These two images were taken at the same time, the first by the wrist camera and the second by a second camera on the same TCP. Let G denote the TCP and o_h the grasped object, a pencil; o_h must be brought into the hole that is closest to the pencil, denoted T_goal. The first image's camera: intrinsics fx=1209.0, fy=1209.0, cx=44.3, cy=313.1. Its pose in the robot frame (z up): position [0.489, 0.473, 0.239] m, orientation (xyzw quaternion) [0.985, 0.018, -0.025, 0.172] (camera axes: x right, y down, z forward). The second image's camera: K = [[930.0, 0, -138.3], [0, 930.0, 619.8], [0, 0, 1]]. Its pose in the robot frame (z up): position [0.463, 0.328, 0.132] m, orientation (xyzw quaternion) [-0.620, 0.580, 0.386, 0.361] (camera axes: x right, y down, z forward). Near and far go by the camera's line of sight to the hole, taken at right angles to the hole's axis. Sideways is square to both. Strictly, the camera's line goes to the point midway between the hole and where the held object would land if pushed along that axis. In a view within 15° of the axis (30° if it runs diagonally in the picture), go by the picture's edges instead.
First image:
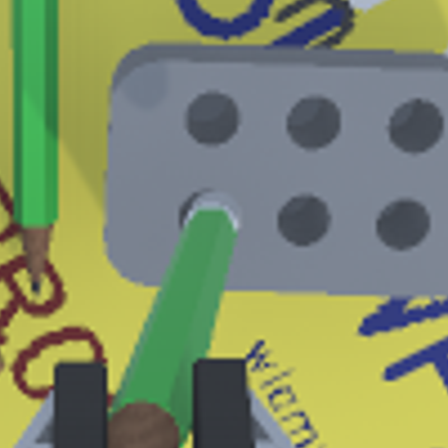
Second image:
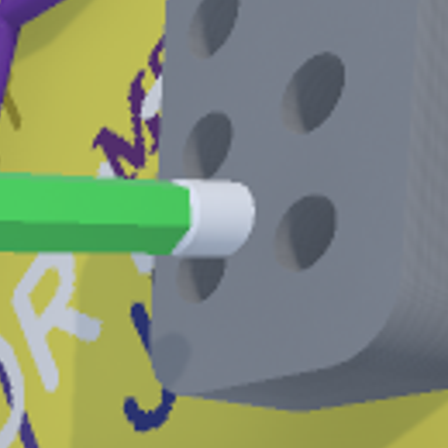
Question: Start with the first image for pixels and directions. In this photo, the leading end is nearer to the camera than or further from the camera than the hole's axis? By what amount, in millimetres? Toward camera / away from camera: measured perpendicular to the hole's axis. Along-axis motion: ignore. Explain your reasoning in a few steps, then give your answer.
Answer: The first image: leading end at (215, 215), hole at (205, 216)
The second image: leading end at (232, 219), hole at (303, 233)
Let g be the gap along the axis, d the offset away from the first image's camera, and s the offset to the right in the first image
s ≈ 1.8 mm
In the first image it looks 0.2 mm out along the axis: 0.27 g + 0.96 d - 0.01 s = 0.2
In the second image it looks 8.9 mm out along the axis: 0.68 g - 0.5 d + 0.53 s = 8.9
Solving: g = 9.8 mm, d = -2.5 mm
Answer: 2.5 mm nearer
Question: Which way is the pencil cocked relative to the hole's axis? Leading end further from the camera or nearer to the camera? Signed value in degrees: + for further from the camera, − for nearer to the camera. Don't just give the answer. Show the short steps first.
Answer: Leading end at (215, 215)
50 mm back along its center line: (186, 303)
If it were straight, that would be at (244, 312)
The difference has a component of 22.5 px nearer to the camera
At about 6.98 px/mm, that's 22.5 / 6.98 = 3.2 mm
Its tail end leans asin(3.2 / 50) = 4° that way, so its leading end points further from the camera
Answer: 4
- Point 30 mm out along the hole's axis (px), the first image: (218, 266)
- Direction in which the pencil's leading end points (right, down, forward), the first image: [0.21, -0.31, 0.93]
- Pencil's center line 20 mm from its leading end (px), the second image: (111, 215)
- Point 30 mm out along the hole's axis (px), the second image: (128, 186)
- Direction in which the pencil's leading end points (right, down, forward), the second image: [0.90, -0.15, 0.41]
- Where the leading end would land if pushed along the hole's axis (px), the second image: (285, 233)
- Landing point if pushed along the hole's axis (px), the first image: (211, 200)
